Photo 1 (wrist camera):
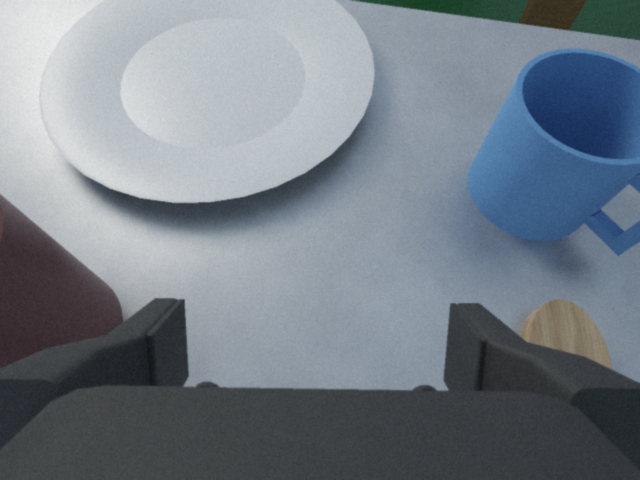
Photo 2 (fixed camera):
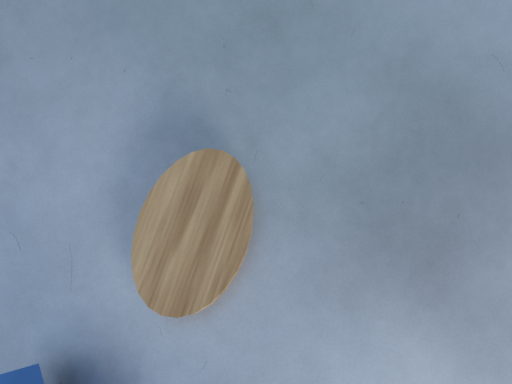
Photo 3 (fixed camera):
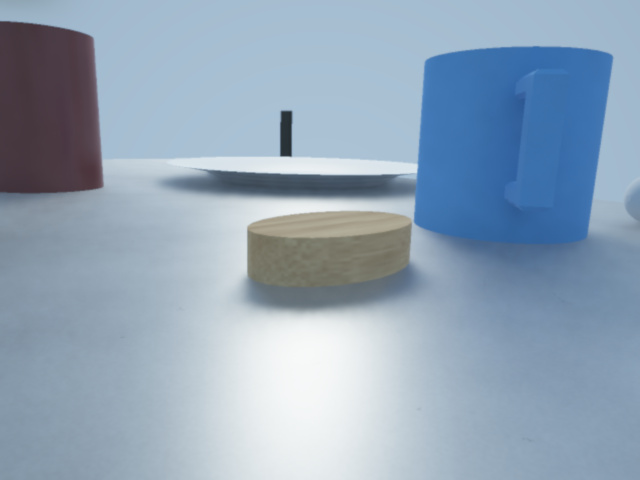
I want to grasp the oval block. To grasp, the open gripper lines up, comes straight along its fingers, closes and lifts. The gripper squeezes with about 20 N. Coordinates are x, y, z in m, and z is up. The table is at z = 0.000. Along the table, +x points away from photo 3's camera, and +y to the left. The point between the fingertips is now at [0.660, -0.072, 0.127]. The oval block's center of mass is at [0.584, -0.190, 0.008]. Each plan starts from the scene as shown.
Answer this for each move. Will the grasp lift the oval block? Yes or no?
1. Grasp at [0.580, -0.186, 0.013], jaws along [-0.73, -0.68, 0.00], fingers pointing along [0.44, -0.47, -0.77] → Yes
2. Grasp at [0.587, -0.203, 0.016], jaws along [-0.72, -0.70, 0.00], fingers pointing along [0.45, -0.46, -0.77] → Yes
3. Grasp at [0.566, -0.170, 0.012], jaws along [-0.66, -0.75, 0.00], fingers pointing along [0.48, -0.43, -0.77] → No
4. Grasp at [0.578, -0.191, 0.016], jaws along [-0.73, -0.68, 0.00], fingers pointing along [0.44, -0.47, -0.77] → Yes
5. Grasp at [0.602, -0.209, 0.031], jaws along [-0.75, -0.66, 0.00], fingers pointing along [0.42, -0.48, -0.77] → No
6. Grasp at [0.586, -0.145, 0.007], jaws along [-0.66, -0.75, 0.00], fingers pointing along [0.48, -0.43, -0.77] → No
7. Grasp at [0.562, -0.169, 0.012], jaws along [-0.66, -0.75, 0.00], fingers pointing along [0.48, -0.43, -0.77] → No
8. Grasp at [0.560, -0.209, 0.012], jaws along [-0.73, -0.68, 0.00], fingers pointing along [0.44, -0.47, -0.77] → No
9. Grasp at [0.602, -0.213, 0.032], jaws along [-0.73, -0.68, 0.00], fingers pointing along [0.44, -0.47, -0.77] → No
